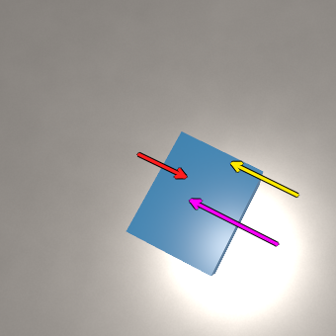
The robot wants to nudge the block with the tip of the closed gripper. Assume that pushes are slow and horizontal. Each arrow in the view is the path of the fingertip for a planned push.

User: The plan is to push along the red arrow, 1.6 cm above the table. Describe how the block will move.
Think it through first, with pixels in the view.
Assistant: The push goes from (138, 154) to (184, 176).
In the view, it goes mostly right.
The center of mass is at (199, 205).
The push's line passes above the center of mass.
Pushing right, above the center of mass, turns it clockwise.
Answer: It slides, and turns clockwise by about 15° (seen from above).
